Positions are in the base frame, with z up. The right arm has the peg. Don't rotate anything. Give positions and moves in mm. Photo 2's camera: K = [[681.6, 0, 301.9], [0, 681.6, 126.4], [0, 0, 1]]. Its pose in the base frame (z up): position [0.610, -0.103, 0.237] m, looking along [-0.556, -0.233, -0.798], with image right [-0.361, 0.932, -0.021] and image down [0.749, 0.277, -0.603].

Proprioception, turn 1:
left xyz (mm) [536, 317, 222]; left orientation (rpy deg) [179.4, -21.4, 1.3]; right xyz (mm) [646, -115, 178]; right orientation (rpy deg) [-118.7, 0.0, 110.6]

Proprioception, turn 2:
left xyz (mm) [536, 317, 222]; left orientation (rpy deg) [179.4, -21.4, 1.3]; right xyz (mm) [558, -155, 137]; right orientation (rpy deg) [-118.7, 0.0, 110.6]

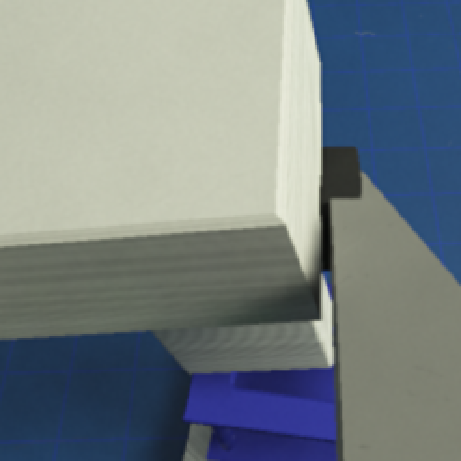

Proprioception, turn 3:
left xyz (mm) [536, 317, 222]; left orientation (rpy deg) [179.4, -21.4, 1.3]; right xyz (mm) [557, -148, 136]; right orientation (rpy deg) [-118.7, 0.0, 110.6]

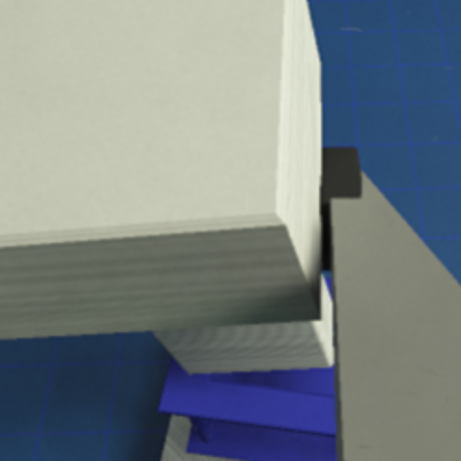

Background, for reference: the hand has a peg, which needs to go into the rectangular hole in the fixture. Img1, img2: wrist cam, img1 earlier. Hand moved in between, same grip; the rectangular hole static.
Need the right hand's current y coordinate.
-148
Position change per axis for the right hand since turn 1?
[-89, -33, -42]
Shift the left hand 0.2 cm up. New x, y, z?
[536, 317, 224]
